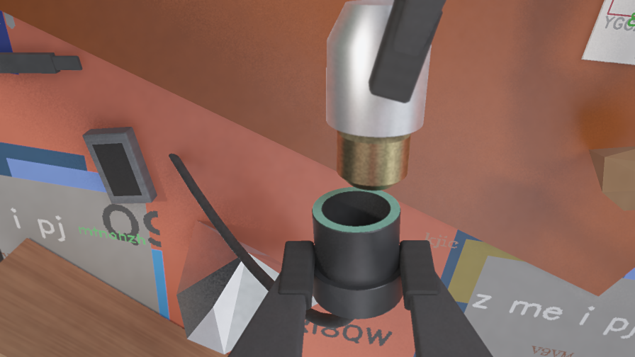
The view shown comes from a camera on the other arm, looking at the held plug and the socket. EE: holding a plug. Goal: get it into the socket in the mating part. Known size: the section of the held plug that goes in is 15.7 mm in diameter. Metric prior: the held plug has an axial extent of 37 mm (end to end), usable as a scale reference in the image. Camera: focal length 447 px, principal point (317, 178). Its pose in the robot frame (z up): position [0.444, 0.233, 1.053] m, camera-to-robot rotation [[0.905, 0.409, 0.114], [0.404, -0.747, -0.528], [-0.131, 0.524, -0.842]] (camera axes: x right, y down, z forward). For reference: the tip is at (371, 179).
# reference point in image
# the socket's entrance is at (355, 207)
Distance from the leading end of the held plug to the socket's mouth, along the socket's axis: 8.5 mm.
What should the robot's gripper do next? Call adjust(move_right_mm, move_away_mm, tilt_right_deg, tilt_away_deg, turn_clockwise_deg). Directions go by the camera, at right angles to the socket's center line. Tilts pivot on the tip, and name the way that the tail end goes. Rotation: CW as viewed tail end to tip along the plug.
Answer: adjust(-3.6, 1.8, -3, -2, 0)

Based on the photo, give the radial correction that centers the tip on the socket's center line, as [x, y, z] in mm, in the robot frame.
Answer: [-3.2, -1.8, -1.6]

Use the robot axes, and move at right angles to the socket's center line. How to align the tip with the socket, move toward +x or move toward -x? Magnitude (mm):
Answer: 3.2 mm -x
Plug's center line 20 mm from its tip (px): (375, 92)
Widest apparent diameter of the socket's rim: 69 px
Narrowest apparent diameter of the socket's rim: 36 px
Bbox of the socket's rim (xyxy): [321, 191, 390, 226]
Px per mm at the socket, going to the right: 4.2
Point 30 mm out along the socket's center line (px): (353, 83)
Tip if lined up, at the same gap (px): (355, 176)
